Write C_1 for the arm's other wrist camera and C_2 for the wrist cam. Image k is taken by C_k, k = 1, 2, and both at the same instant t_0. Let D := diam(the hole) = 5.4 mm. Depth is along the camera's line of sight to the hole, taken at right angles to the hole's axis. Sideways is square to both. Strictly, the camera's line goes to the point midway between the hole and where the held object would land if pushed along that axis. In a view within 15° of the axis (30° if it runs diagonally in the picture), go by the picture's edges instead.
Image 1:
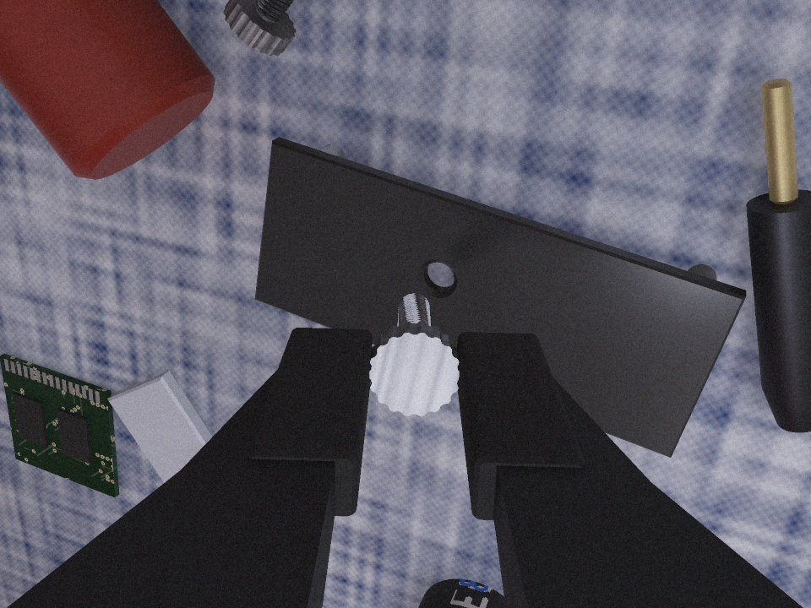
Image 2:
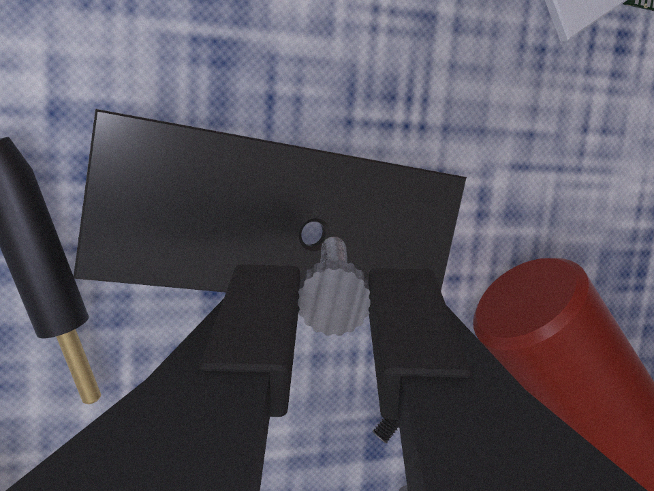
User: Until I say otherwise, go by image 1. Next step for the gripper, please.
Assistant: Tilt the gripped bolt's tail end 13 deg to the left and 17 deg further from the camera, pivoting on its tip. Then slide it straight in.
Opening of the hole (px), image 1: (437, 279)
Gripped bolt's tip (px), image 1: (414, 307)
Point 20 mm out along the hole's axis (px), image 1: (393, 332)
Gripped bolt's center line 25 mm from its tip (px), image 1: (414, 374)
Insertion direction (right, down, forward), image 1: [0.36, -0.42, 0.83]
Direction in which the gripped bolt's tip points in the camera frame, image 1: [0.01, -0.35, 0.94]
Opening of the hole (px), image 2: (314, 234)
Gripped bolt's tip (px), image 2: (333, 247)
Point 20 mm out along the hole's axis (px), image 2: (350, 257)
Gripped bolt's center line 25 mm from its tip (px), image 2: (334, 302)
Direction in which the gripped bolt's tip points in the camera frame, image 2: [0.01, -0.35, 0.94]
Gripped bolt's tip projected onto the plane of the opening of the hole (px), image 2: (314, 235)
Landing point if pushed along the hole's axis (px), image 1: (437, 278)
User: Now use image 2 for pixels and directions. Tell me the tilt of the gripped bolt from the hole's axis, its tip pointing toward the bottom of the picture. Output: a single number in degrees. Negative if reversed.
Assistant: -7
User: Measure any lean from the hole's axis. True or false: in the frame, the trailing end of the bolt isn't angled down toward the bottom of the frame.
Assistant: False
